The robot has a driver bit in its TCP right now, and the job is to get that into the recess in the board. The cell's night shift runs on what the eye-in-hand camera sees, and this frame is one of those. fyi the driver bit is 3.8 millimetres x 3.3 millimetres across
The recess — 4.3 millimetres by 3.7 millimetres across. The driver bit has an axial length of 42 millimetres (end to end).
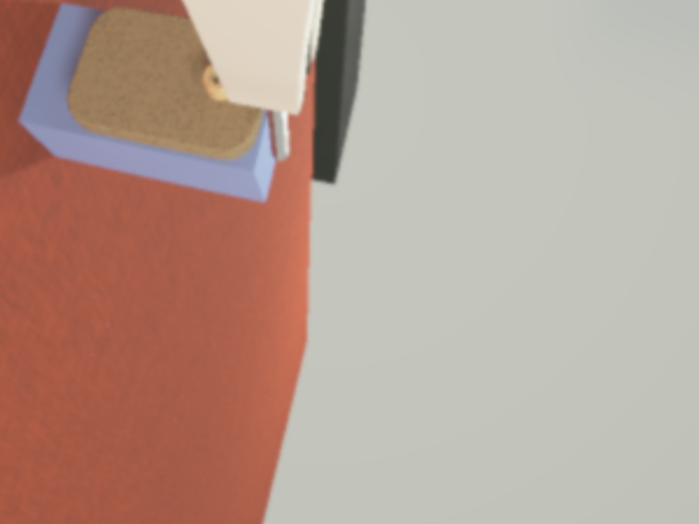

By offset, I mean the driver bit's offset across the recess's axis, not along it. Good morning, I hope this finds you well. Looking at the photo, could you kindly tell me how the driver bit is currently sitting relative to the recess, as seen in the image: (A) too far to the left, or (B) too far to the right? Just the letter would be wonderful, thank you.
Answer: B
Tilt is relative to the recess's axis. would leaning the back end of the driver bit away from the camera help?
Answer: no
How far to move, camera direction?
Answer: 23.0 mm away from the camera.
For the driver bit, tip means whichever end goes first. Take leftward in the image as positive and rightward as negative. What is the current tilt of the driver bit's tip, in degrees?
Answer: 4°
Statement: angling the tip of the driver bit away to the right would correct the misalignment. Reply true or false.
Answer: true
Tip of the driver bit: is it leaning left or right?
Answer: Left.
